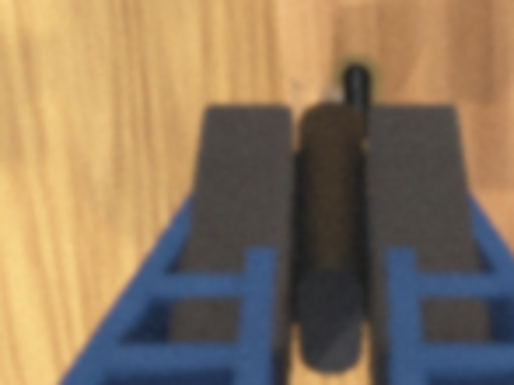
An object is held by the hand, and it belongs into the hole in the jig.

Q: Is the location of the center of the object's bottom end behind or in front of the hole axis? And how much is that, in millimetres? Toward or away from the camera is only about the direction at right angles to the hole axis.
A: 1 mm behind
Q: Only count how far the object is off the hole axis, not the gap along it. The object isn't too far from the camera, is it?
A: Yes, it is.
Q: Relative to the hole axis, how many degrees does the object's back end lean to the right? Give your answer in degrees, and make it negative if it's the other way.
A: +3
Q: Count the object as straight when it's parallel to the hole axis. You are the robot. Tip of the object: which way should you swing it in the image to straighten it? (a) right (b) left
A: a
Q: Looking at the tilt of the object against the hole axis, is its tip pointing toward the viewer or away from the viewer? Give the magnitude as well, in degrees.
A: 11° toward
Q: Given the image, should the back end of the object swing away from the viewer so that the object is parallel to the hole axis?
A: No
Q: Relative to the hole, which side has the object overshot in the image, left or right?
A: Left
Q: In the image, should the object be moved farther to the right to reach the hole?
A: Yes
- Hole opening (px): (357, 102)
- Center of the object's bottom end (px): (330, 118)
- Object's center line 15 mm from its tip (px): (330, 212)
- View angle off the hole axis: 24°
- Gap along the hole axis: 2 mm
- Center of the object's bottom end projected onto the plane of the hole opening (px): (331, 110)
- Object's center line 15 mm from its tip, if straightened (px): (323, 186)
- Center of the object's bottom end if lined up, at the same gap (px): (357, 109)
